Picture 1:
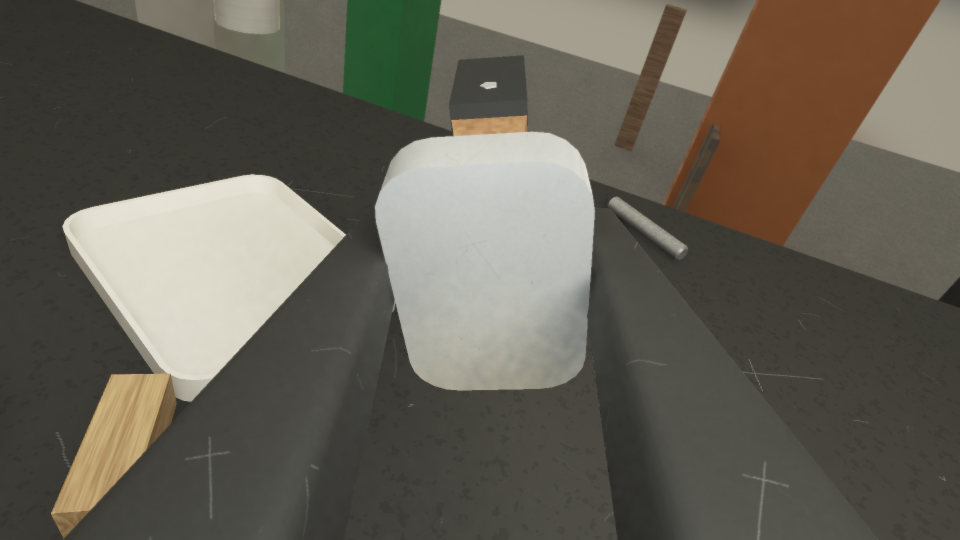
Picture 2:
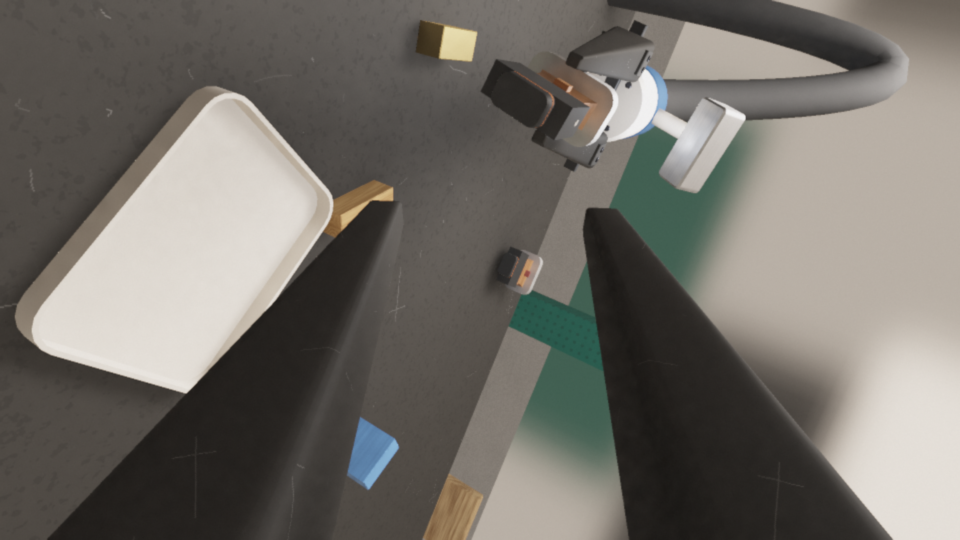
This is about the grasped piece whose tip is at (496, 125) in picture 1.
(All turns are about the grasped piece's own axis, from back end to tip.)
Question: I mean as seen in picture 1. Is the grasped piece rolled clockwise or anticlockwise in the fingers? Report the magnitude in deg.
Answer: anticlockwise, 5.5°
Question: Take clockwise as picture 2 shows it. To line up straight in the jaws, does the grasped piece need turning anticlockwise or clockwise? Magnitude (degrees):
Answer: anticlockwise, 5.5°
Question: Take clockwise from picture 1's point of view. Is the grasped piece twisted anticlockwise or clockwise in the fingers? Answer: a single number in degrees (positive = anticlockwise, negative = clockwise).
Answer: 5.5
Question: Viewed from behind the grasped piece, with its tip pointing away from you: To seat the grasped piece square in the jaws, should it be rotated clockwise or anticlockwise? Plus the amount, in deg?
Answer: clockwise, 5.5°
